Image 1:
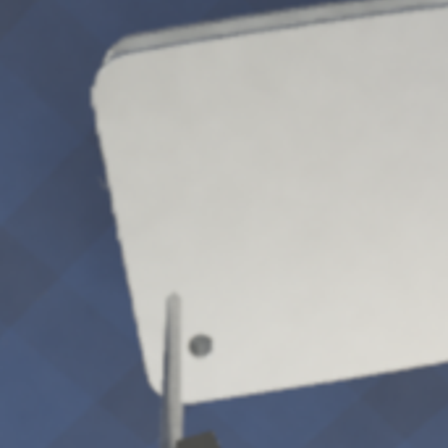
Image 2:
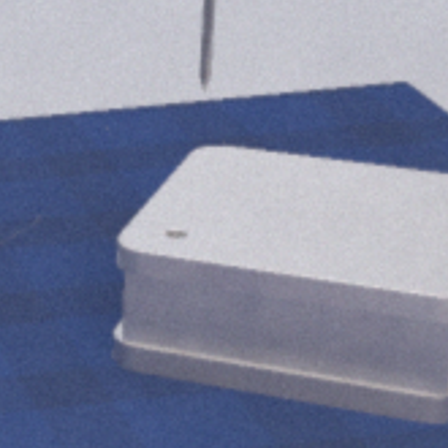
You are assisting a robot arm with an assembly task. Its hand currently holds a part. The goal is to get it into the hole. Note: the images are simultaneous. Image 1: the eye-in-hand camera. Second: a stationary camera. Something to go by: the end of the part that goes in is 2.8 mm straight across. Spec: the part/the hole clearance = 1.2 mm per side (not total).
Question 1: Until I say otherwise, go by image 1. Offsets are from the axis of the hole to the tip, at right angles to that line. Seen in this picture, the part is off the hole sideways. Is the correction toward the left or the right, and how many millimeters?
Toward the right, 5 mm

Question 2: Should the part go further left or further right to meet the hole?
right

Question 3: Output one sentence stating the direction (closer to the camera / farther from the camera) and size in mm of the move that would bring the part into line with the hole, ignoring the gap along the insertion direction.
Move it 23 mm farther from the camera.
